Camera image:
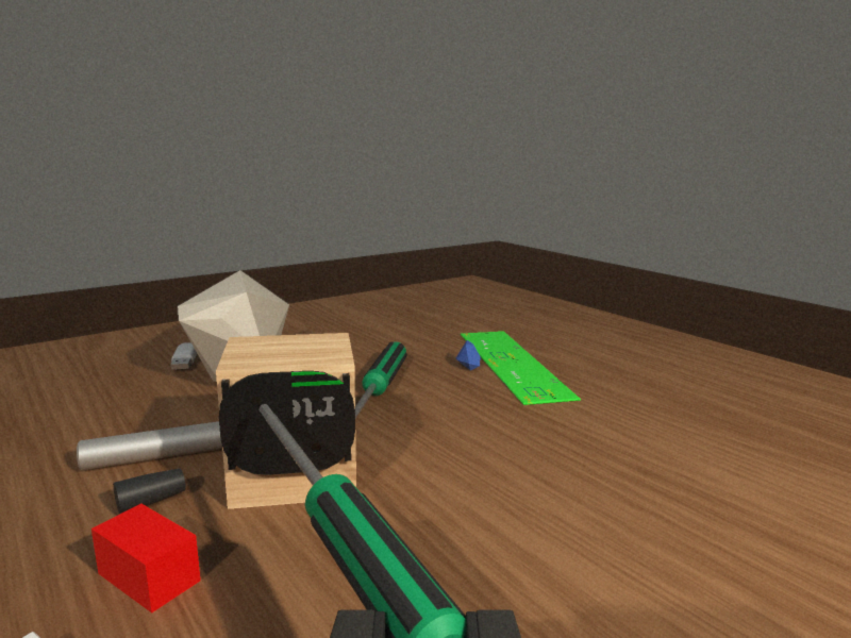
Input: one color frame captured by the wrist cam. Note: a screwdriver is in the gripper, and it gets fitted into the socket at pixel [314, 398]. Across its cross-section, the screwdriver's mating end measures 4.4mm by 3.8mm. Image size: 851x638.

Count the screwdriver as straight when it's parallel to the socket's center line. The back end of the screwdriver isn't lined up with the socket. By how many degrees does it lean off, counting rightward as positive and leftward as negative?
+21°
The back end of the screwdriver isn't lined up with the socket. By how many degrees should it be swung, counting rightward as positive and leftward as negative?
-21°
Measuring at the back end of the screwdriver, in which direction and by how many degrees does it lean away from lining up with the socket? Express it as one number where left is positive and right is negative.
-21°
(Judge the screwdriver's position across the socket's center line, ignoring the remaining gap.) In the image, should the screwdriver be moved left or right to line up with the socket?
Right
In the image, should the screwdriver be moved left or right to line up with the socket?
Right
